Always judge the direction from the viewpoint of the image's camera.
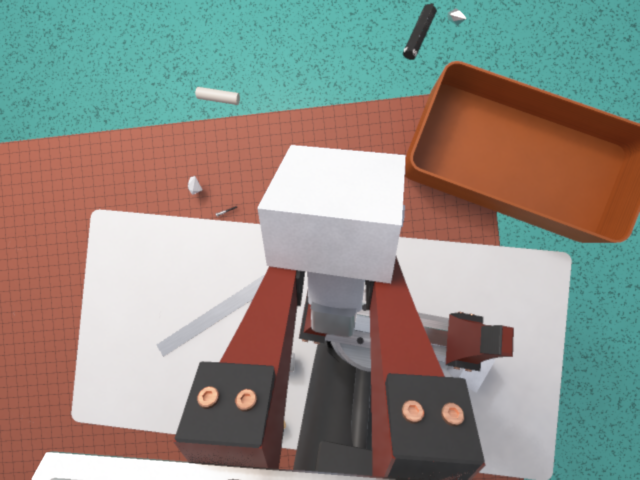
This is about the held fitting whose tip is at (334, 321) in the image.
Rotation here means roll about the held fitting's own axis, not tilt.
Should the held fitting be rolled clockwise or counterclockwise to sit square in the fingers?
counterclockwise
